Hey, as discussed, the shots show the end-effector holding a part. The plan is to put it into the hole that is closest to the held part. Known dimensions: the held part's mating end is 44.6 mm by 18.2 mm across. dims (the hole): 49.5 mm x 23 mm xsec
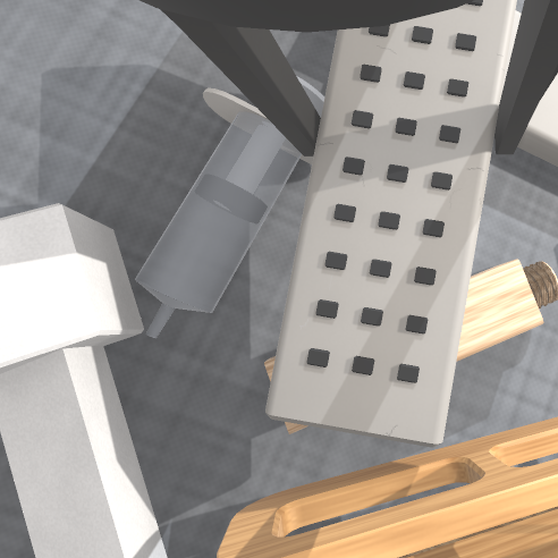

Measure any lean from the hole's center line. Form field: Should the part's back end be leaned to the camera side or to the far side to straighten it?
The back end should be leaned 8.5° to the far side.
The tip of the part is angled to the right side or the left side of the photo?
It is angled to the left side.
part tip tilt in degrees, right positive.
-18.9
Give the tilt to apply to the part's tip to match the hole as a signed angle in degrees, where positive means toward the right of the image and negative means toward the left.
+18.9°
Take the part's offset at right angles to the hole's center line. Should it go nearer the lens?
Yes
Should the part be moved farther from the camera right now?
No
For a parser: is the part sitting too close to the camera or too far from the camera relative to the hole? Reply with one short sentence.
It is too far from the camera.
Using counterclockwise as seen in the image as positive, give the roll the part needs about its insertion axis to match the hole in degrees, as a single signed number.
15.1
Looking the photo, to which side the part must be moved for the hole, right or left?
Right
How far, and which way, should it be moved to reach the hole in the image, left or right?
3.0 mm right
